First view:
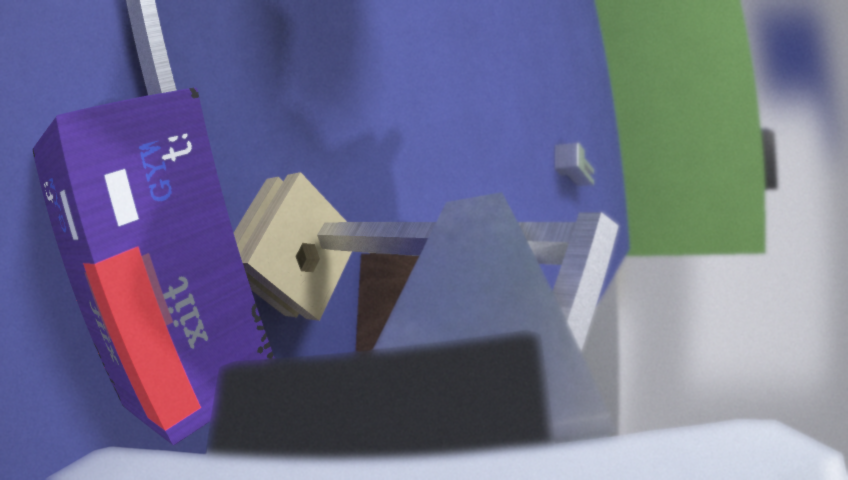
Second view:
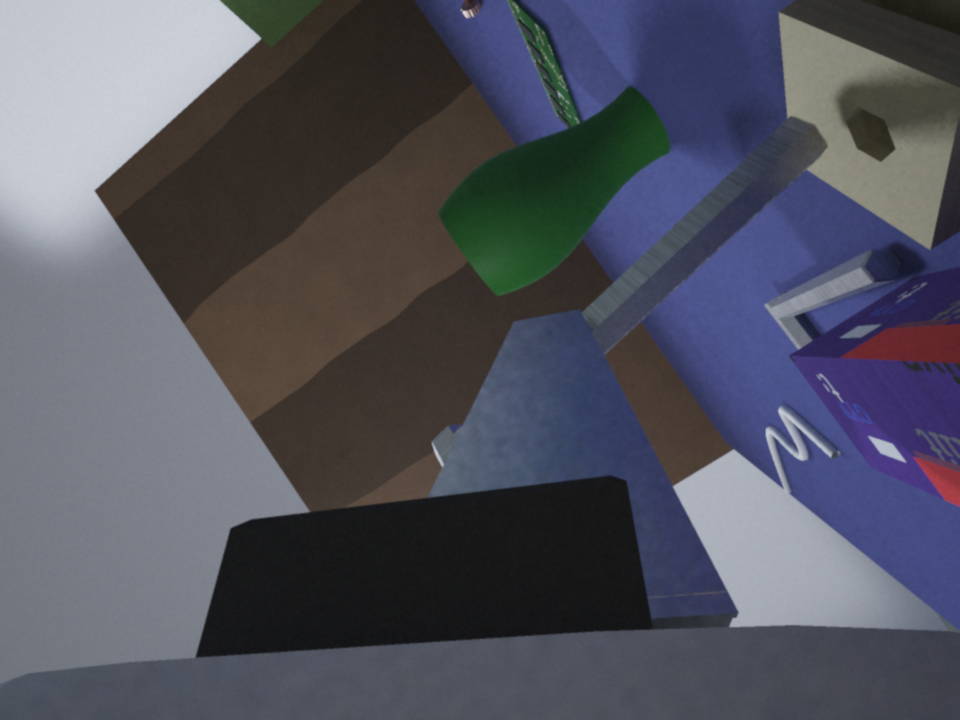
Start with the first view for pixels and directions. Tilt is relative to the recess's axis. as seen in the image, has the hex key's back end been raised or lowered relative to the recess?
it's been lowered.
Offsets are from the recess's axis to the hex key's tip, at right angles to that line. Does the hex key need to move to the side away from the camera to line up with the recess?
No
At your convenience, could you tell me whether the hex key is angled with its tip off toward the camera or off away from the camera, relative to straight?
Away
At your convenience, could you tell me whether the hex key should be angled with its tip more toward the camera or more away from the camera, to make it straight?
Toward
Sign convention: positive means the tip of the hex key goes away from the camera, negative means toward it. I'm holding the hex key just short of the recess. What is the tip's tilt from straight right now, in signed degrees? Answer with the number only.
8
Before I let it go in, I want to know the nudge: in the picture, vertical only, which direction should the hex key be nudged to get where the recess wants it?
Down
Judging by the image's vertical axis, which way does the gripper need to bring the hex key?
Down
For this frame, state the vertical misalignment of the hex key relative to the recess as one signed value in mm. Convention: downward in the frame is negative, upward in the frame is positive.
+6.3 mm
